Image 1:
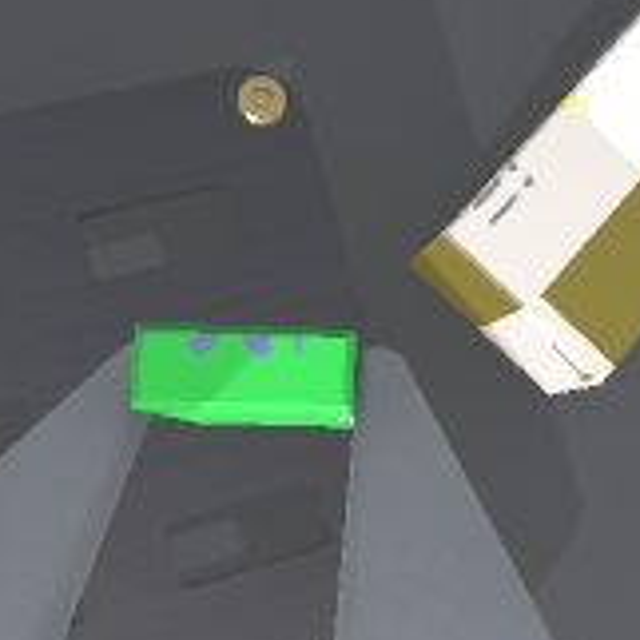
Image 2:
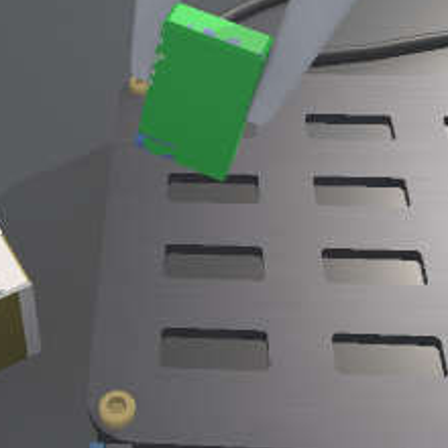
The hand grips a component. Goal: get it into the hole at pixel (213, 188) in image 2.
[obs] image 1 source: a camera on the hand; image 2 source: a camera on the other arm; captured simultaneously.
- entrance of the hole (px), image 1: (248, 533)
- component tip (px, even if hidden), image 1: (280, 392)
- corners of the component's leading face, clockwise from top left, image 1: (203, 362), (360, 367), (358, 423), (200, 418)
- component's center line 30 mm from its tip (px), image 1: (243, 368)
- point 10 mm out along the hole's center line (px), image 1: (254, 538)
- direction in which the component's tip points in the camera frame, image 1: [-0.04, 0.10, 0.99]
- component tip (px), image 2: (183, 154)
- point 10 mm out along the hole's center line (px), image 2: (213, 153)
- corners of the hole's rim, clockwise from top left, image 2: (167, 172), (258, 174), (259, 204), (166, 201)
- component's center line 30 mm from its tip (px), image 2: (218, 30)
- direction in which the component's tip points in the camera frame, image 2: [-0.15, 0.75, 0.65]
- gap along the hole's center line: 23.7 mm
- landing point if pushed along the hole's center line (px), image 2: (183, 241)
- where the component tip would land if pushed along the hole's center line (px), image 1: (262, 405)
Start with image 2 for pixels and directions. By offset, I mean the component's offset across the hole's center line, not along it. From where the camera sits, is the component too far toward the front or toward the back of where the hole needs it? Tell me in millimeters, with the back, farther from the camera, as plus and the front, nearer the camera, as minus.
-14.9 mm
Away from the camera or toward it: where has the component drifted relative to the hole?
Toward it
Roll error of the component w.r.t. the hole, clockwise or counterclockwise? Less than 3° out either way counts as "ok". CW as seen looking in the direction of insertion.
clockwise
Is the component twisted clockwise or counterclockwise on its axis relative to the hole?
clockwise
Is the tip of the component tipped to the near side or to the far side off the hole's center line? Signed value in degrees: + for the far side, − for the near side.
3
